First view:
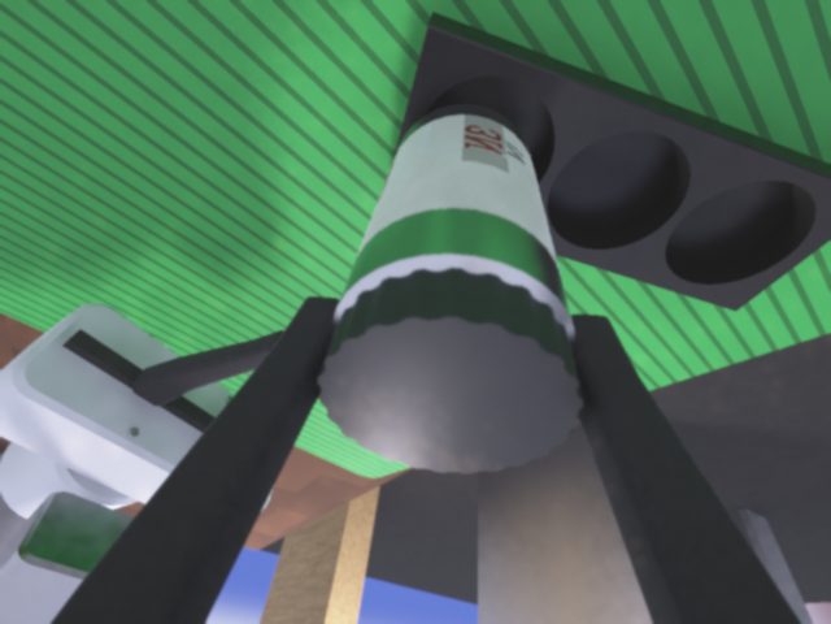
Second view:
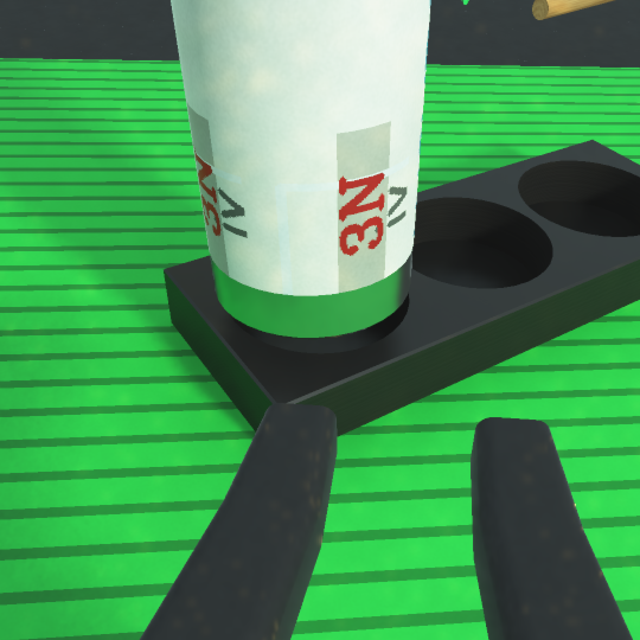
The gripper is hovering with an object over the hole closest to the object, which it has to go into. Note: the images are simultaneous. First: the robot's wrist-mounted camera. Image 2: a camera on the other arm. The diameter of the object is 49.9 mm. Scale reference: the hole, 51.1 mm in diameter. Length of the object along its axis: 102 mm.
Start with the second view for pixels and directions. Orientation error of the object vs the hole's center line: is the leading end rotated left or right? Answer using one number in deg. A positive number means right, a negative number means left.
3

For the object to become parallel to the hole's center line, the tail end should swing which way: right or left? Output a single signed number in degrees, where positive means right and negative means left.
3

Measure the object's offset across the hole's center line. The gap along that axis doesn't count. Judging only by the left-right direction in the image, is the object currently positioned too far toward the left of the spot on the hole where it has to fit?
Yes

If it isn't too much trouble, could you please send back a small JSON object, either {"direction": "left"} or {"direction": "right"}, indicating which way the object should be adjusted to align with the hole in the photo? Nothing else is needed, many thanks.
{"direction": "right"}

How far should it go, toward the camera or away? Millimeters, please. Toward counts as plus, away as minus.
-9 mm

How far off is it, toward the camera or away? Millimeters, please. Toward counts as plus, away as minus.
+9 mm

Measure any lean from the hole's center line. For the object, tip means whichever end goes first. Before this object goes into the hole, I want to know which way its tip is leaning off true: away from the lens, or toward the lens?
Toward the lens

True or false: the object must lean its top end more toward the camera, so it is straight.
True

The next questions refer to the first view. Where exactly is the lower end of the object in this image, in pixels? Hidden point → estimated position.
[461, 175]

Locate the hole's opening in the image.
[483, 152]

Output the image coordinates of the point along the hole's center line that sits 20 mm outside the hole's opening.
[483, 178]

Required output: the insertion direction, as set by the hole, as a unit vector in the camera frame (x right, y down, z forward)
[0.11, -0.72, 0.68]

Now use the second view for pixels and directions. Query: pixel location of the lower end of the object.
[313, 285]

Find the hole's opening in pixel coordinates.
[317, 292]

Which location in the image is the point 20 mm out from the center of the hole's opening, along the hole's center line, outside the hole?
[319, 228]

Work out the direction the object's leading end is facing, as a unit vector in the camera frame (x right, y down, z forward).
[0.01, 0.72, 0.69]

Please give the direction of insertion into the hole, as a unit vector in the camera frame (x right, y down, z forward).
[-0.05, 0.69, 0.72]

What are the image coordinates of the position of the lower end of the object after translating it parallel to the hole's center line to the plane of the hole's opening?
[312, 312]

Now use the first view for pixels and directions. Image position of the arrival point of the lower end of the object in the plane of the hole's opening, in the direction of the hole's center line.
[461, 164]

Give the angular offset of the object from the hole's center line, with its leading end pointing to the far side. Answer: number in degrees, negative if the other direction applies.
4

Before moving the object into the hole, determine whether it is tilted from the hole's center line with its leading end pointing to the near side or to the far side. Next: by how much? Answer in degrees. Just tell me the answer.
Far side, 4°
